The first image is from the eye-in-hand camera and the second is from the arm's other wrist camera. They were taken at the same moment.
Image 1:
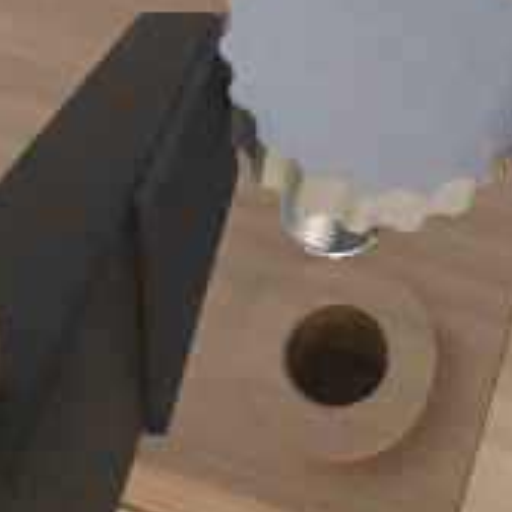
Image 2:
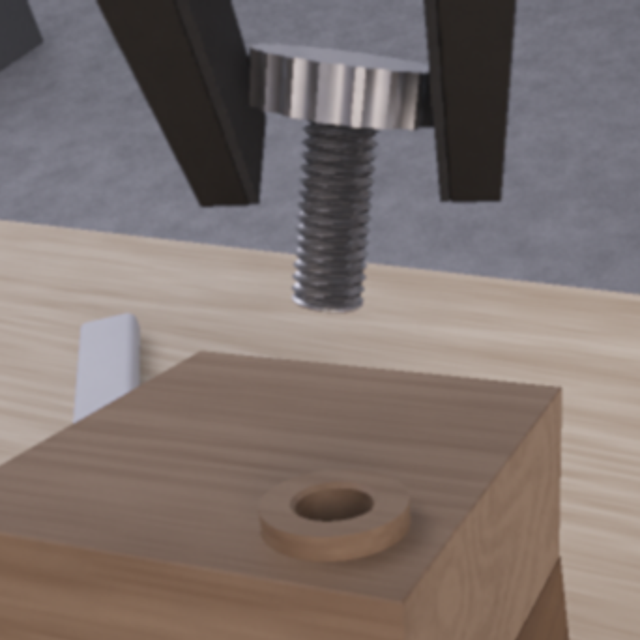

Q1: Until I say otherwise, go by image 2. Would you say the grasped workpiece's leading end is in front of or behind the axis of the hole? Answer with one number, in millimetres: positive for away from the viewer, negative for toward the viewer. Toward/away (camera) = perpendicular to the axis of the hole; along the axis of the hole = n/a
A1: +5.5
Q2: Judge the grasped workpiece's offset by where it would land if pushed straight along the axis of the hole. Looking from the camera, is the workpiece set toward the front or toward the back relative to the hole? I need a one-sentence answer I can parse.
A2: It is set toward the back.
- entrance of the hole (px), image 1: x=337, y=353
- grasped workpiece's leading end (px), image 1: x=332, y=210
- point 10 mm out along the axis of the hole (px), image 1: x=335, y=325
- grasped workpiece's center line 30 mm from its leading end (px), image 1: x=380, y=57
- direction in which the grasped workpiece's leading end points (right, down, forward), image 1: [-0.15, 0.51, 0.85]
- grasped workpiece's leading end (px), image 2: x=327, y=303
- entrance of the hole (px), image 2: x=334, y=500
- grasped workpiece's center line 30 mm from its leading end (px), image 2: x=345, y=71
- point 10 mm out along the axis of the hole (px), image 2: x=329, y=435
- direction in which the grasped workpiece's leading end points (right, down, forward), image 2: [-0.13, 0.91, 0.40]
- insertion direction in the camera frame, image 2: [0.02, 0.91, 0.40]
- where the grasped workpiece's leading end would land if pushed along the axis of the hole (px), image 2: x=340, y=483
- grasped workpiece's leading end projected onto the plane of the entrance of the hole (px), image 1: x=339, y=302
